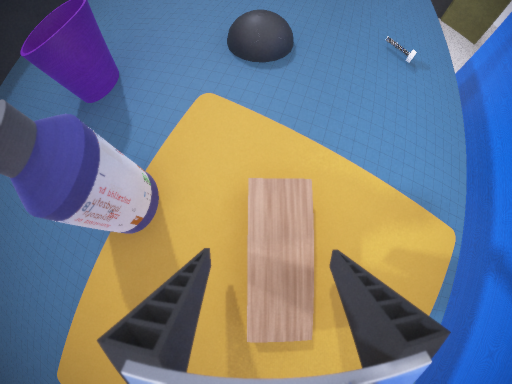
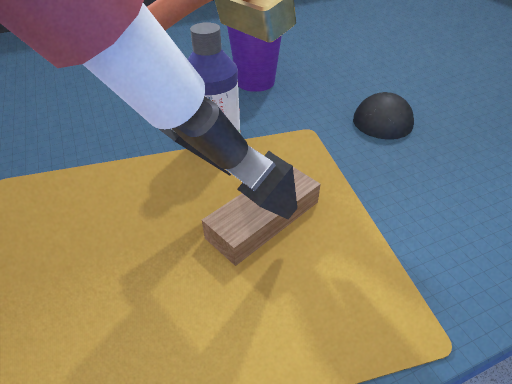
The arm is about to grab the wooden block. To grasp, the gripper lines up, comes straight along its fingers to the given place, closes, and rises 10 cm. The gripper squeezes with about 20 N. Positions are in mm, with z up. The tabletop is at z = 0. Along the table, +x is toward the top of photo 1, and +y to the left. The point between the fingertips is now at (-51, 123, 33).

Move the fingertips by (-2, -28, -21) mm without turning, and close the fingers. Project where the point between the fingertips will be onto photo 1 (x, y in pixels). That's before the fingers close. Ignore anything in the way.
(309, 258)

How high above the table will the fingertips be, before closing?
11 mm

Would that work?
No
